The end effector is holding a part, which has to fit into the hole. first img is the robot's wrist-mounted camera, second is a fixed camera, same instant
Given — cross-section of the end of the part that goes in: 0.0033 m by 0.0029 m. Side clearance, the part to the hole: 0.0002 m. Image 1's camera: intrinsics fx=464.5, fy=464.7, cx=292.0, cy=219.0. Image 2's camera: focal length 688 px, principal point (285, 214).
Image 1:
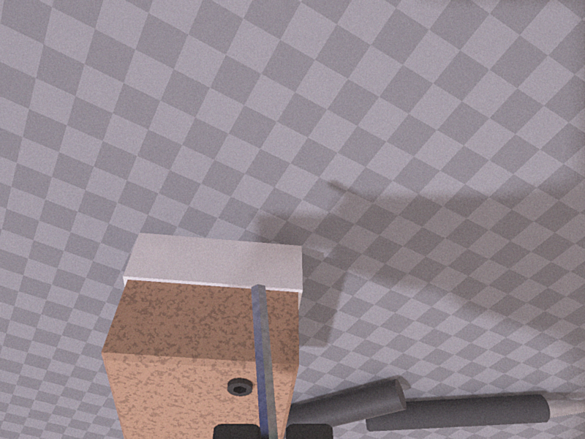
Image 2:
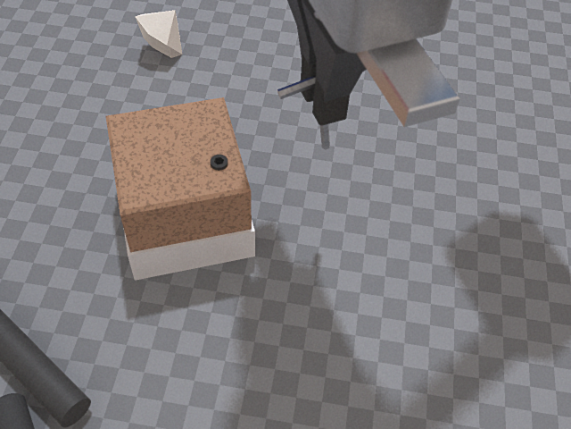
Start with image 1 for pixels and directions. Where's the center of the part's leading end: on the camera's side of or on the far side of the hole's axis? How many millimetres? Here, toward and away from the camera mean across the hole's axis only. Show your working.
Image 1: tip at (258, 287), hole at (239, 389)
Image 2: tip at (326, 146), hole at (219, 160)
Let g be the gap along the axis, d the offset away from image 1's camera, and s the offset to the right in image 1
s ≈ 2.2 mm
In image 1 it looks -19.5 mm out along the axis: 0.87 g + 0.49 d = -19.5
In image 2 it looks 40.4 mm across the axis (right is positive): -0.99 d + 0.15 s = 40.4
Solving: g = 0.4 mm, d = -40.5 mm
Final answer: 40.5 mm to the camera's side
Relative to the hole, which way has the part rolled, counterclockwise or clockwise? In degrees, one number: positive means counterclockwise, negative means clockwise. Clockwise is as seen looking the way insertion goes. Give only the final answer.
6
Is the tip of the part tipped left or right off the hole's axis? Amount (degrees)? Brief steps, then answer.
Tip at (258, 287)
20 mm back along its center line: (265, 386)
If it were straight, that would be at (251, 377)
The difference has a component of 14.9 px right
At about 5.81 px/mm, that's 14.9 / 5.81 = 2.6 mm
Its tail end leans asin(2.6 / 20) = 7° that way, so its tip points left
Final answer: 7 degrees left
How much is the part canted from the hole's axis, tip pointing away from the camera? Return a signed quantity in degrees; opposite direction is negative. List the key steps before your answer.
If it were straight, the part would be seen about 49° from end-on
It's seen about 59° from end-on
Its tail end leans 59 - 49 = 10° away from the camera, so its tip points towards the camera
Final answer: -10
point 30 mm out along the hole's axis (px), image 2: (215, 102)
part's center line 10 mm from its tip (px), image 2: (324, 131)
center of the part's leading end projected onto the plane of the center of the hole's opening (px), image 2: (325, 147)
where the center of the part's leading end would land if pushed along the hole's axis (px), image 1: (258, 286)
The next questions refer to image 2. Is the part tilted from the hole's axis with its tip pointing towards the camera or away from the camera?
away
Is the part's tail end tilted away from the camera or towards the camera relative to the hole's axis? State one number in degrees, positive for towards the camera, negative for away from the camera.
10
